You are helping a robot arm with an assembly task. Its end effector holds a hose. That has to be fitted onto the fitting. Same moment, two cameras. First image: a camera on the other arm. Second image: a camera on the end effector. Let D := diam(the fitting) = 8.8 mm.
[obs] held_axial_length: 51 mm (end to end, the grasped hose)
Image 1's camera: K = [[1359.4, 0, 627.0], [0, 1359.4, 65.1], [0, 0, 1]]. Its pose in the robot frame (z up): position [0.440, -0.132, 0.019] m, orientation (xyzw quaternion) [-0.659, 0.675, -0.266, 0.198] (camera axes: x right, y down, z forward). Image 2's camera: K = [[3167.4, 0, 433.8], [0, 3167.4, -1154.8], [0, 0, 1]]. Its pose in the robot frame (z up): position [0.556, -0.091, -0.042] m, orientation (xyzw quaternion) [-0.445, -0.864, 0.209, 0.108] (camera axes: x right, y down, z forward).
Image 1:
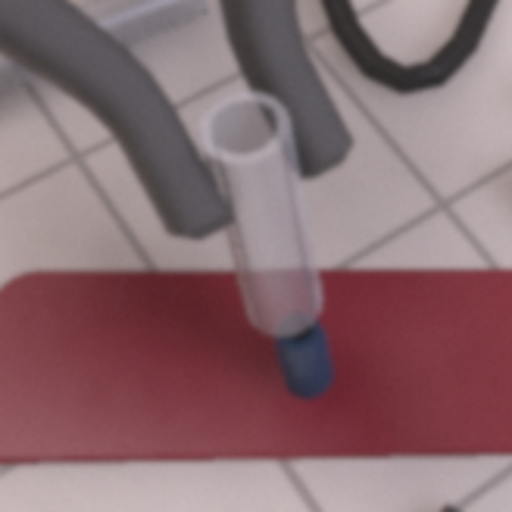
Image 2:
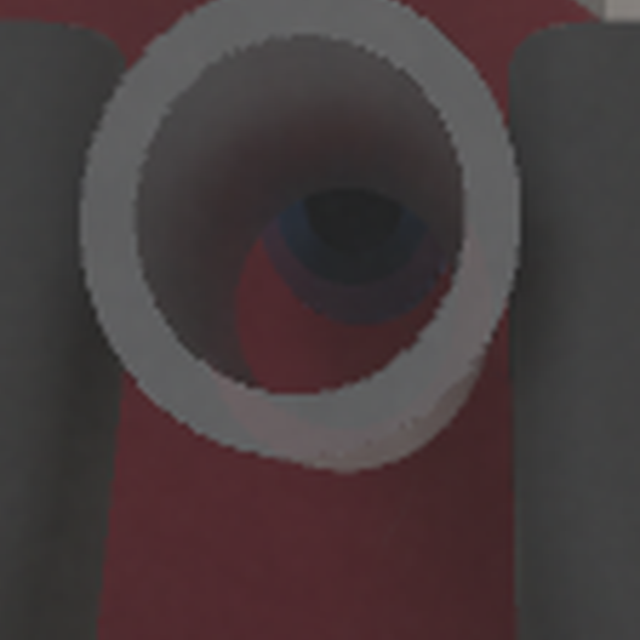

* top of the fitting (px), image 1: (298, 330)
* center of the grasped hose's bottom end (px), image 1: (285, 304)
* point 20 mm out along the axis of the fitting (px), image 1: (285, 270)
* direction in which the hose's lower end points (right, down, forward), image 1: [-0.09, 0.62, 0.78]
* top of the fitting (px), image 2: (354, 197)
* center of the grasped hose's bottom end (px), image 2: (345, 306)
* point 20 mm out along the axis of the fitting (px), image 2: (342, 156)
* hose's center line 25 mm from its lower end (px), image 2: (328, 269)
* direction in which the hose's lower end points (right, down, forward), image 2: [0.00, 0.46, 0.89]
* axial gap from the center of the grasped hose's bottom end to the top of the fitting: 2.3 mm
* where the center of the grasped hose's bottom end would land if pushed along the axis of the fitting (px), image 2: (347, 309)
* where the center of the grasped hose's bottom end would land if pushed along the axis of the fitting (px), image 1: (286, 310)
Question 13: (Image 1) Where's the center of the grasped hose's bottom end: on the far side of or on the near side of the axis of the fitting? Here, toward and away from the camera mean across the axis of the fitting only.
far side
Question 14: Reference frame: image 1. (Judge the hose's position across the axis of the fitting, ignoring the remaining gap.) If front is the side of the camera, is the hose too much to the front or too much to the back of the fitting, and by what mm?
Too much to the back, 4.2 mm.
